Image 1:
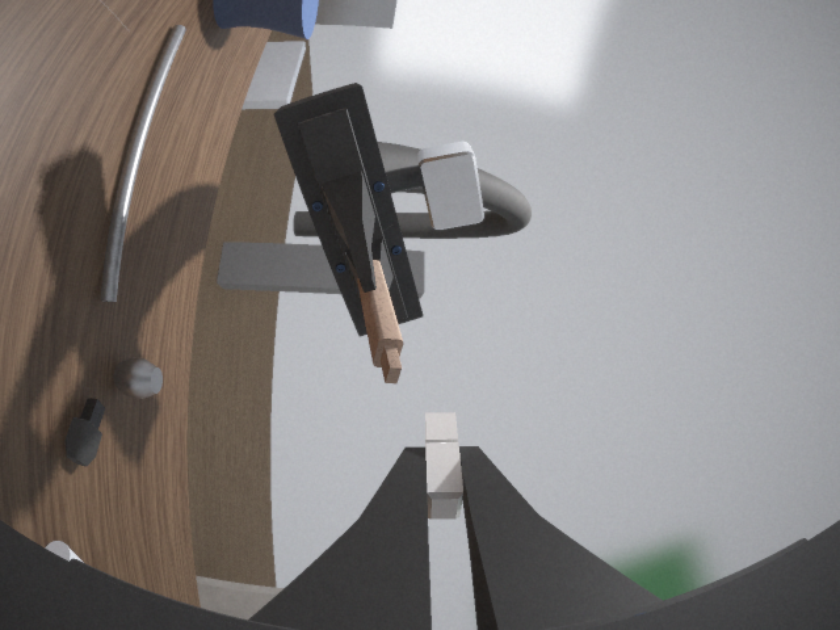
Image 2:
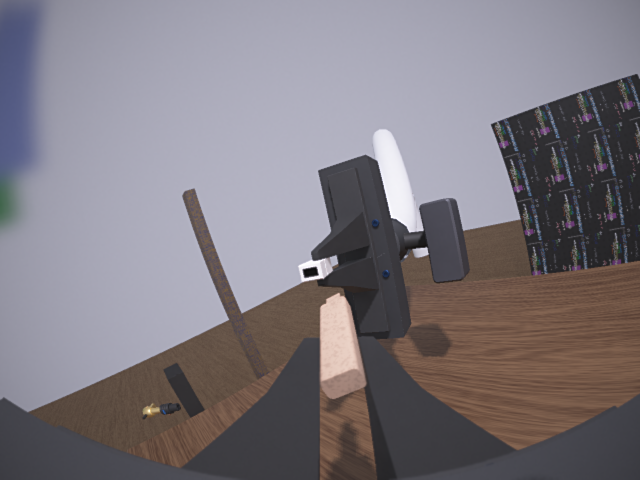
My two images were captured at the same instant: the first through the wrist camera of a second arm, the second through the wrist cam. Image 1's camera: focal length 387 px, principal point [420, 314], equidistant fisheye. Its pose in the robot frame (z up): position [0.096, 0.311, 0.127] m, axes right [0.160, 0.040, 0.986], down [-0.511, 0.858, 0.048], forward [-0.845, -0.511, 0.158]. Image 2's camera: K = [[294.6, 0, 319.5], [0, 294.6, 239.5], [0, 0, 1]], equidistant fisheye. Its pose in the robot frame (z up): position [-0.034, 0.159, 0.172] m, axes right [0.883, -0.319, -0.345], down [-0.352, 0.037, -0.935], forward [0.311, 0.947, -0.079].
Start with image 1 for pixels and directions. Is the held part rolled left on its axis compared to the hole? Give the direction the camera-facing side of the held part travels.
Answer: No
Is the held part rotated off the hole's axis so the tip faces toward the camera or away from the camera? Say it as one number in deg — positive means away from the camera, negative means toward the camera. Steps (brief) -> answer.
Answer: Tip at [393, 376]
30 mm back along its center line: [377, 309]
If it were straight, that would be at [398, 321]
The difference has a component of 12.5 px toward the camera
At about 2.69 px/mm, that's 12.5 / 2.69 = 4.6 mm
Its tail end leans asin(4.6 / 30) = 9° that way, so its tip points away from the camera
Final answer: 9
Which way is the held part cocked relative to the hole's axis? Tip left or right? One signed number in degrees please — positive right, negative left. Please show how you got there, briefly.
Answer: Tip at [393, 376]
30 mm back along its center line: [377, 309]
If it were straight, that would be at [398, 321]
The difference has a component of 20.6 px left
At about 3.04 px/mm, that's 20.6 / 3.04 = 6.8 mm
Its tail end leans asin(6.8 / 30) = 13° that way, so its tip points right
Final answer: 13
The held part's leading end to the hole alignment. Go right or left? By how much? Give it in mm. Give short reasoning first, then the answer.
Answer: Tip at [393, 376], hole at [439, 425]
Gap along the axis ≈ 8.7 mm
Pushed straight in, it lands at [391, 397]
Its miss has a component of 48.5 px left
Scale that way ≈ 3.93 px/mm
Offset = 48.5 / 3.93 = 12.3 mm
Final answer: Right, 12.3 mm
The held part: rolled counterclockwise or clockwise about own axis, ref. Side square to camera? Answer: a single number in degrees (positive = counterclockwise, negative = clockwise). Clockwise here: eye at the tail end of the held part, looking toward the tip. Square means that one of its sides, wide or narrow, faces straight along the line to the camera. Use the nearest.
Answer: 22
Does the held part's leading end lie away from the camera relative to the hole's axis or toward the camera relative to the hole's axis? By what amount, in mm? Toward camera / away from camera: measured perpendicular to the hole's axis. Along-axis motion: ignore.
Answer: Toward, 9.9 mm
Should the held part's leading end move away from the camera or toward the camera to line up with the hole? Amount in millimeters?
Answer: Away, 9.9 mm
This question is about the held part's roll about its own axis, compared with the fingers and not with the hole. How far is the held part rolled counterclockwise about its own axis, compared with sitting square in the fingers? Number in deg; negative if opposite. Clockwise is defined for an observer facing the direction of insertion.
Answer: 28
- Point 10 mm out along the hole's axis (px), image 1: [438, 401]
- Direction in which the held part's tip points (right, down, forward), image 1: [0.22, 0.60, -0.77]
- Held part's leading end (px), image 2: [334, 299]
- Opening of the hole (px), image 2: [310, 272]
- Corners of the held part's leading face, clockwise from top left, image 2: [326, 299], [339, 292], [342, 299], [329, 305]
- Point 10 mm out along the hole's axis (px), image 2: [304, 275]
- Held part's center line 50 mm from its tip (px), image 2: [342, 374]
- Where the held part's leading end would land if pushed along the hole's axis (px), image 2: [337, 294]
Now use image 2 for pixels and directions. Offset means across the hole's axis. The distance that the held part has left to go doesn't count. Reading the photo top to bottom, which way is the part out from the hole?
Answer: Toward the bottom
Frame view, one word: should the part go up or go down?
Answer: up
